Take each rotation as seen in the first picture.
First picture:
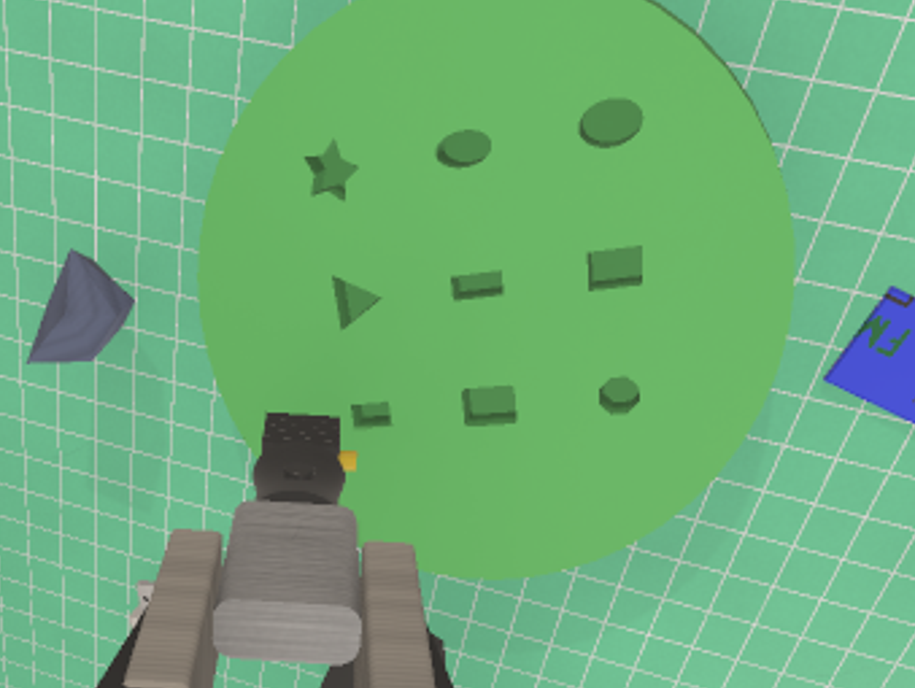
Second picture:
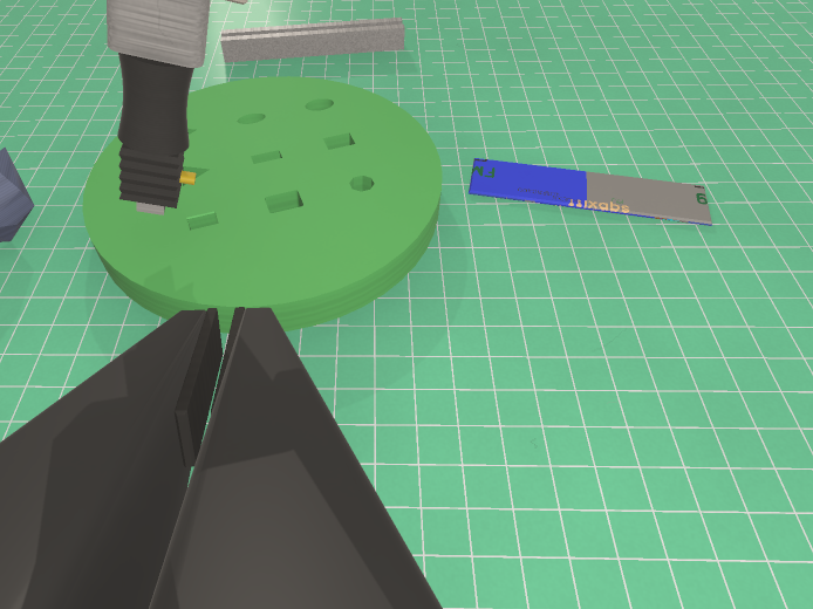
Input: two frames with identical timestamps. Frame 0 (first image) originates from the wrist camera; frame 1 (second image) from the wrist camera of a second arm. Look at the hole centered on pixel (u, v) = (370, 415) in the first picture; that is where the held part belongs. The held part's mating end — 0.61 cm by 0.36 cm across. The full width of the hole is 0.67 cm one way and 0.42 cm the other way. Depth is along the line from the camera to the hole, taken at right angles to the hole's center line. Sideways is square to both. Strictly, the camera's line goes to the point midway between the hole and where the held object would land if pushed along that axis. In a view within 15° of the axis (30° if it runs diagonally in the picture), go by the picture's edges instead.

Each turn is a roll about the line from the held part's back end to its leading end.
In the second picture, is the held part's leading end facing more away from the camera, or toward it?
Away

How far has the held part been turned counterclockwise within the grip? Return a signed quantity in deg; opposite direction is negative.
0
